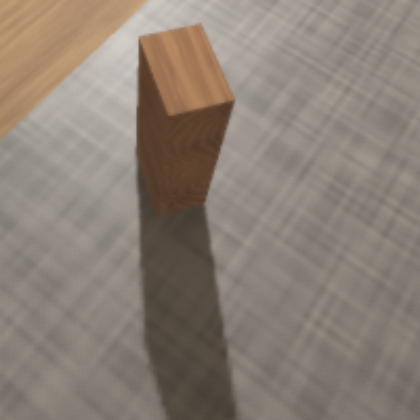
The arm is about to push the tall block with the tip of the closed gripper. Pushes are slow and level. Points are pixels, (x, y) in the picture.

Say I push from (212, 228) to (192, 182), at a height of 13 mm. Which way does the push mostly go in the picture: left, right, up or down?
up

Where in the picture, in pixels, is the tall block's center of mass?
(176, 131)

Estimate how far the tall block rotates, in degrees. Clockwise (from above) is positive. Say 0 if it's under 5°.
-20
